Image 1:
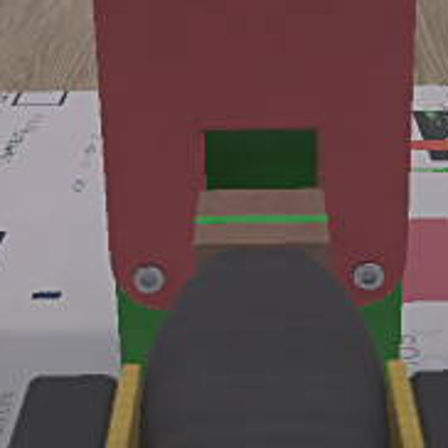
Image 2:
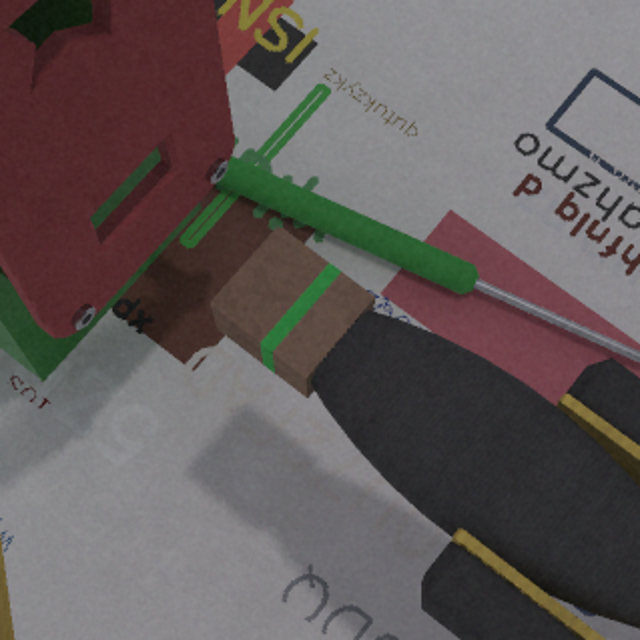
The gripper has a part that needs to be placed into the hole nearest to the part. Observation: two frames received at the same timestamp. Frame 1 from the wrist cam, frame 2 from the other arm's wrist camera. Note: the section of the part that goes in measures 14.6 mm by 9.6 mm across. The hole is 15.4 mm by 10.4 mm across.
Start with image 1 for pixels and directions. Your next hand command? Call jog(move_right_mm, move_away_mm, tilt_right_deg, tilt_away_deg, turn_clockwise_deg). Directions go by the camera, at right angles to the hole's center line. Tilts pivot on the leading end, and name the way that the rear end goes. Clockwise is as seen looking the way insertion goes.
jog(0.0, 0.0, 0, 0, 0)
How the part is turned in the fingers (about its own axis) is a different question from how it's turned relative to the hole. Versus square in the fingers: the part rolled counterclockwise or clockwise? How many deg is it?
0.0°
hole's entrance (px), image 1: (260, 168)
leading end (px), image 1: (261, 224)
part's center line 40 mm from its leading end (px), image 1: (263, 392)
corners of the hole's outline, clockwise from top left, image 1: (202, 132), (317, 130), (317, 202), (204, 204)
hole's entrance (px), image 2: (136, 193)
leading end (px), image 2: (245, 276)
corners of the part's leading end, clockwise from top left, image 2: (276, 227), (279, 252), (215, 324), (210, 301)
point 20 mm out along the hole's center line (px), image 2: (246, 276)
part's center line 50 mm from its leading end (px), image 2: (538, 498)
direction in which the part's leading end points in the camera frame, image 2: [-0.78, -0.59, 0.18]
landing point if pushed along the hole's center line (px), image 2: (136, 193)
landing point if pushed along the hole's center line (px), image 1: (260, 168)
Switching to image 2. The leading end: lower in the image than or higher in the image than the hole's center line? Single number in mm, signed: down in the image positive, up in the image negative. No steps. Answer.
0
